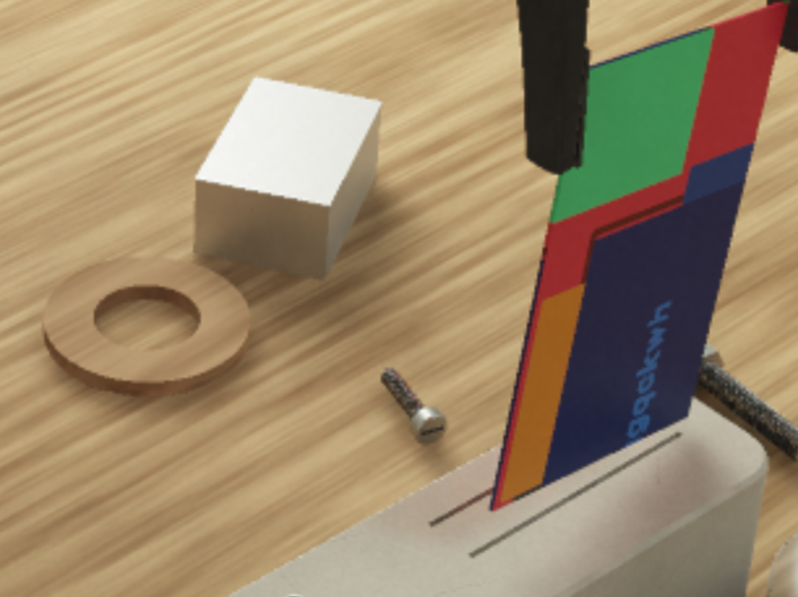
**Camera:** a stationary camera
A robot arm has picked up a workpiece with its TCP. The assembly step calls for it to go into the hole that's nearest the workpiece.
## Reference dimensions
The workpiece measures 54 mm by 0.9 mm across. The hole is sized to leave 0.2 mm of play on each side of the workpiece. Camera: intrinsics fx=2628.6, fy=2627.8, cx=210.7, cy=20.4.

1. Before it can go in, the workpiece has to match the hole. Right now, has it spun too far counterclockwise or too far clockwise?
counterclockwise
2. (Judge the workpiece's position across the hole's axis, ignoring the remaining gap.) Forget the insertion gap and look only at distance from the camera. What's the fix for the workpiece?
Move it toward the camera.
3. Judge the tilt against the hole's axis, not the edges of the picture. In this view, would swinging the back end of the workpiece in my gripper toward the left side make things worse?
No
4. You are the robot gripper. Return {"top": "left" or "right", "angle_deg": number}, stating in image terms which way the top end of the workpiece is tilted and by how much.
{"top": "right", "angle_deg": 4.4}
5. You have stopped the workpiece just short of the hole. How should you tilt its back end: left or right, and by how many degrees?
Left, 4.4°
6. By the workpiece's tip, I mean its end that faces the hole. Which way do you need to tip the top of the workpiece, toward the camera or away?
toward
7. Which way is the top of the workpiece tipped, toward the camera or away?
away
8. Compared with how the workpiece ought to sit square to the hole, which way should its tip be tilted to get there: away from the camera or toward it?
Away from the camera
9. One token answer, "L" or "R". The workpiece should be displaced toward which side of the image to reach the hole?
L
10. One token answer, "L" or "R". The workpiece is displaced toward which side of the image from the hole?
R
